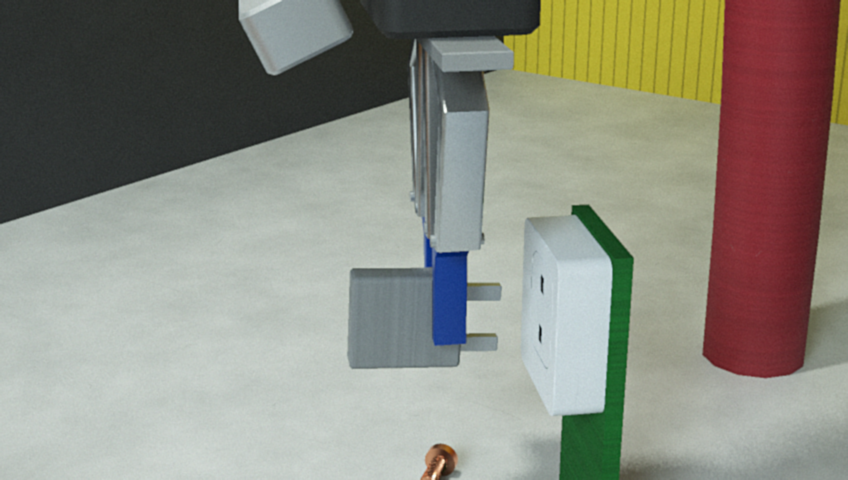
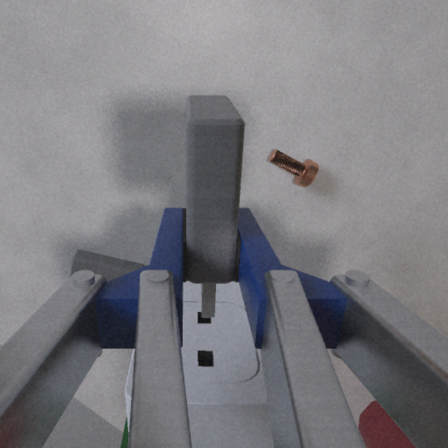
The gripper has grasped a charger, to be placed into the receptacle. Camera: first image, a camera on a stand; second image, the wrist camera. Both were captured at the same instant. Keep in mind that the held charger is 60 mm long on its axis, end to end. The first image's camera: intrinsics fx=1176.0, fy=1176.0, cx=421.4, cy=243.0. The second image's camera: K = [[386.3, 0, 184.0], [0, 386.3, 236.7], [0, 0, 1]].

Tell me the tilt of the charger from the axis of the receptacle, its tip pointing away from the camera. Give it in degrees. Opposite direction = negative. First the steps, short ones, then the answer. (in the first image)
If it were straight, the charger would be seen about 79° from end-on
It's seen about 77° from end-on
Its rear end leans 79 - 77 = 2° towards the camera, so its tip points away from the camera
Answer: 2

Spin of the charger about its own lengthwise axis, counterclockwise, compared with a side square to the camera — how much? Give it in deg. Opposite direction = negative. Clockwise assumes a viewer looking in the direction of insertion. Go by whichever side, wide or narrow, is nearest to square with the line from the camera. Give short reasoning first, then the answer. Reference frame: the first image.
Across its tip, its midline runs from [496, 349] to [501, 284]
Square to the camera, that would run from [499, 352] to [498, 281]
So it's rolled about 23° clockwise
Answer: -23

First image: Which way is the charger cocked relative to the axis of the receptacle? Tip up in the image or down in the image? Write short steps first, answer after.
Tip at [498, 316]
50 mm back along its center line: [375, 318]
If it were straight, that would be at [375, 325]
The difference has a component of 6.4 px up in the image
At about 2.53 px/mm, that's 6.4 / 2.53 = 2.5 mm
Its rear end leans asin(2.5 / 50) = 3° that way, so its tip points down in the image
Answer: down

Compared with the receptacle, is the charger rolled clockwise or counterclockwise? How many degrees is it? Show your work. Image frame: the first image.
Across its tip, its midline runs from [496, 349] to [501, 284]
Matched to the receptacle, that would run from [496, 348] to [501, 284]
So it's rolled about 2° counterclockwise
Answer: counterclockwise, 2 degrees
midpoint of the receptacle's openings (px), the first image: [541, 309]
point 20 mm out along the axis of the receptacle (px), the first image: [492, 312]
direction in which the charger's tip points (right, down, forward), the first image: [0.99, 0.00, 0.16]
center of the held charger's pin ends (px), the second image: [205, 291]
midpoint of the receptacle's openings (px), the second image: [204, 336]
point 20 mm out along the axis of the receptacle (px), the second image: [206, 288]
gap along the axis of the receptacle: 17.4 mm
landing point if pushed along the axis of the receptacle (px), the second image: [204, 332]
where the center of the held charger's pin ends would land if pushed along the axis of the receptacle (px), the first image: [540, 314]
